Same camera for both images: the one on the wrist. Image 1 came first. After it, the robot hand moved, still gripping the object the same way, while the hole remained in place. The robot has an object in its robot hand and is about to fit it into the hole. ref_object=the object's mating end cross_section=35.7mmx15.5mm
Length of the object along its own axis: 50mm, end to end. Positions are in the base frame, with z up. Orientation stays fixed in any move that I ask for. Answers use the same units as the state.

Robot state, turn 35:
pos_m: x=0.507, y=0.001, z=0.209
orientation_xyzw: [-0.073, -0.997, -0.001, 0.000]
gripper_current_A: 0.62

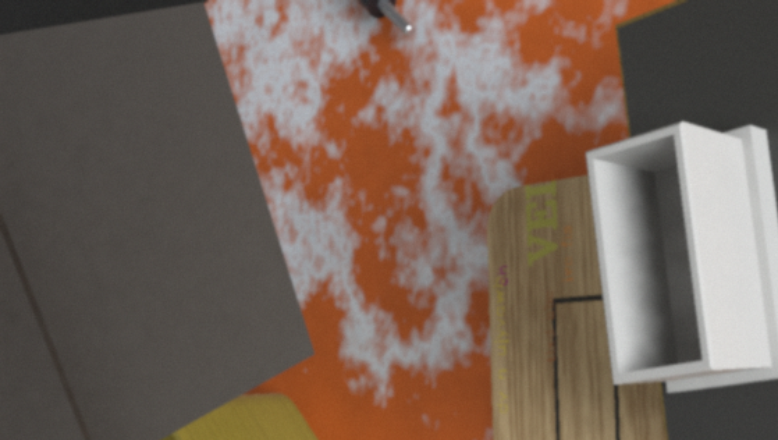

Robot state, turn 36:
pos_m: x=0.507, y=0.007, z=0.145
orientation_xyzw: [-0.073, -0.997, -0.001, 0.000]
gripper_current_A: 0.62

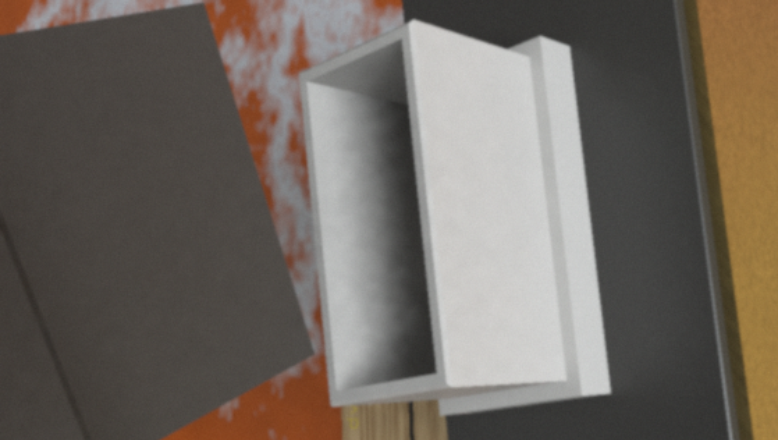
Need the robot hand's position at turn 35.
x=0.507, y=0.001, z=0.209

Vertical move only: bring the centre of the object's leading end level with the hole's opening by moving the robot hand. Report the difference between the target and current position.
x=0.000, y=0.000, z=-0.016

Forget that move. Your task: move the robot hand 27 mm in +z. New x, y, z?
x=0.507, y=0.007, z=0.172

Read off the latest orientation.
[-0.073, -0.997, -0.001, 0.000]
